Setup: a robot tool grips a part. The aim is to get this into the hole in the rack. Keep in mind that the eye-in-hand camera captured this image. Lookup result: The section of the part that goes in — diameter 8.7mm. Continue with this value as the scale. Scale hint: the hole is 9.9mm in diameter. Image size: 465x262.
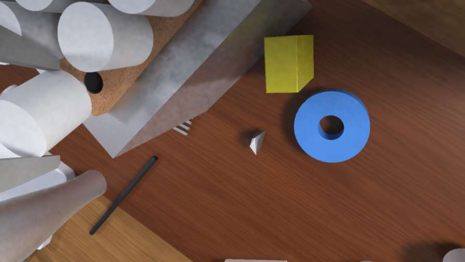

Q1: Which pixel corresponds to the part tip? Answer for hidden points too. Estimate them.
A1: x=78, y=87
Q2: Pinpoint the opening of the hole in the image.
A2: x=93, y=82
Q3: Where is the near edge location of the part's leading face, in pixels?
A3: x=85, y=86
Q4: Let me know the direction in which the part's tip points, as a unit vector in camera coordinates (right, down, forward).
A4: [0.28, -0.53, 0.80]
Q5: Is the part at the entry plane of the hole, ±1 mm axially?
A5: No
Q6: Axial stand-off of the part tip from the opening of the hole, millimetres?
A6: 11.3 mm
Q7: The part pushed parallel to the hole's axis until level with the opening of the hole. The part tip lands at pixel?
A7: x=96, y=84
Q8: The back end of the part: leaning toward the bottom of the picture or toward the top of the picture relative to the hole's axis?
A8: Down
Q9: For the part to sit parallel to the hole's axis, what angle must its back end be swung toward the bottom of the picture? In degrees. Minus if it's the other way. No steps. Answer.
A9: -18
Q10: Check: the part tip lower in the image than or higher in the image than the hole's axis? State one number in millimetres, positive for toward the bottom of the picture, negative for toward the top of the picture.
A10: 1.0
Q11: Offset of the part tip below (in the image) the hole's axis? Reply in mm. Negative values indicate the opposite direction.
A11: 1.0
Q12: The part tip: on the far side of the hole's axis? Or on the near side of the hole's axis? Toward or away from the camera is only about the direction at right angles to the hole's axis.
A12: Near side
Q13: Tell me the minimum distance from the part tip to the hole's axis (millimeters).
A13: 1.7
